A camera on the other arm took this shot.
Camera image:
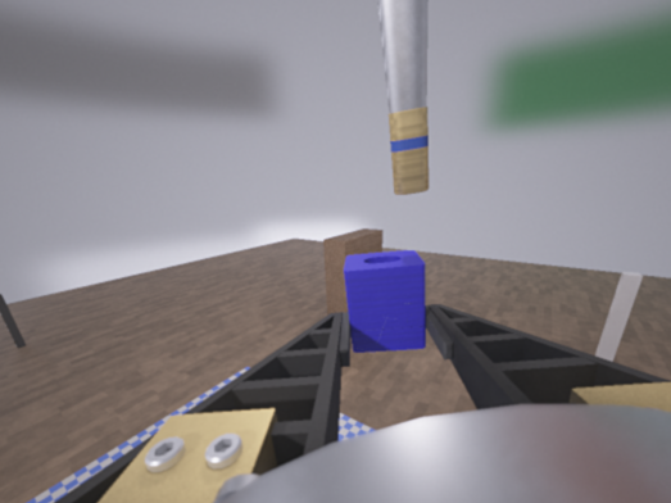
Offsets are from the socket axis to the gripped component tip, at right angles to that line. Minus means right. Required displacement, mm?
9.9 mm
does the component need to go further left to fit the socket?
yes
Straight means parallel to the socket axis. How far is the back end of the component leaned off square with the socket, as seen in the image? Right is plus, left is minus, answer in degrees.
-2°
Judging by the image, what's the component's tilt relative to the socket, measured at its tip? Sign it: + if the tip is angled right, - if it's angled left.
2°
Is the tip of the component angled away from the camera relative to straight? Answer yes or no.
yes
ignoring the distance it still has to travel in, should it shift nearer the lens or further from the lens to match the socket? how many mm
nearer the lens, 5.6 mm
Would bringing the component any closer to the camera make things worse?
No
